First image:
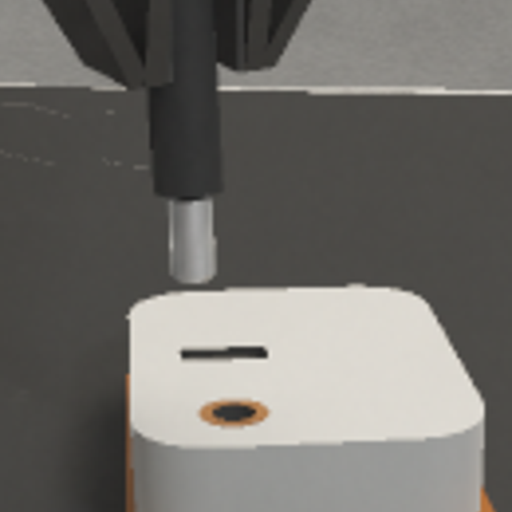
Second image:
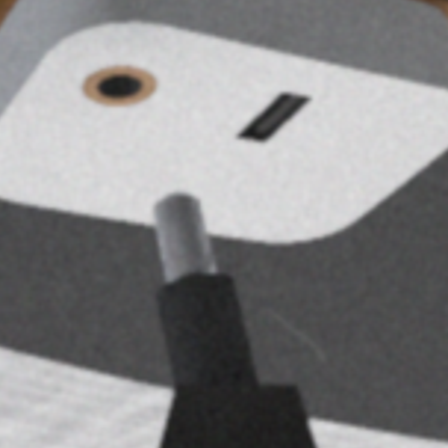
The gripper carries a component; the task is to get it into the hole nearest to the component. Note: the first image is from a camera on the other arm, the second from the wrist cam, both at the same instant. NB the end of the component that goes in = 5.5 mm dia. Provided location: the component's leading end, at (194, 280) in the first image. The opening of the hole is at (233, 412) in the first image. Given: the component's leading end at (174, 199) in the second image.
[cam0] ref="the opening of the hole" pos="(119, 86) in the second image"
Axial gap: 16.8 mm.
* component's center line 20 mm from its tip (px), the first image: (184, 117)
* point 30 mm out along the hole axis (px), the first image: (227, 183)
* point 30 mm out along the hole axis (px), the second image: (134, 317)
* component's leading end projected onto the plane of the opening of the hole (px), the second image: (163, 74)
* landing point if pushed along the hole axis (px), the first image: (198, 403)
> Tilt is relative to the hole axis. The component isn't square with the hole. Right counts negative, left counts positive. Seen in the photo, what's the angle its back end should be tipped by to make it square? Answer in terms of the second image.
7°
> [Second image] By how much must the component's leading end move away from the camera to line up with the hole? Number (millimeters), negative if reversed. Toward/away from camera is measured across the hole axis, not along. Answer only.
2.0
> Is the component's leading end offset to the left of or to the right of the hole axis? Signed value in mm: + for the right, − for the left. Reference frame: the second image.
5.4
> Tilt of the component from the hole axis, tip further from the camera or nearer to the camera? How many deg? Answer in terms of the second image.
2° nearer
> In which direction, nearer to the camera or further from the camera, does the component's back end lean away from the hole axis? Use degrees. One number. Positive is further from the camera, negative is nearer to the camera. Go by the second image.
2
